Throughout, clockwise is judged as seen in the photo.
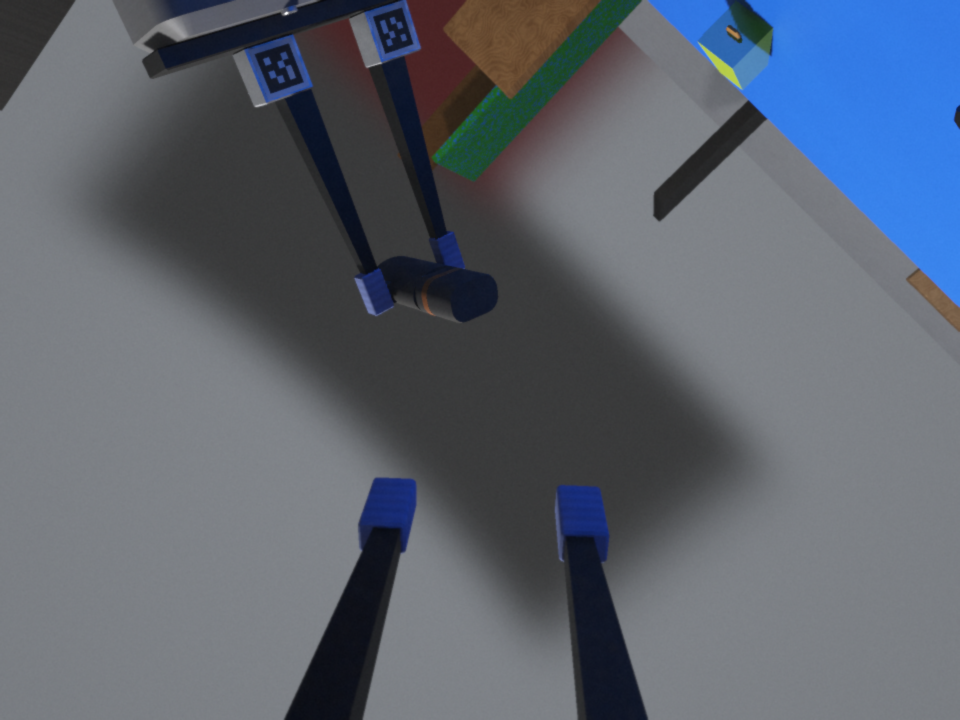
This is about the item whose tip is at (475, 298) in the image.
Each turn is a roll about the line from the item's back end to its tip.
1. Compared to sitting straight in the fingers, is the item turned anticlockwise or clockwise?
clockwise
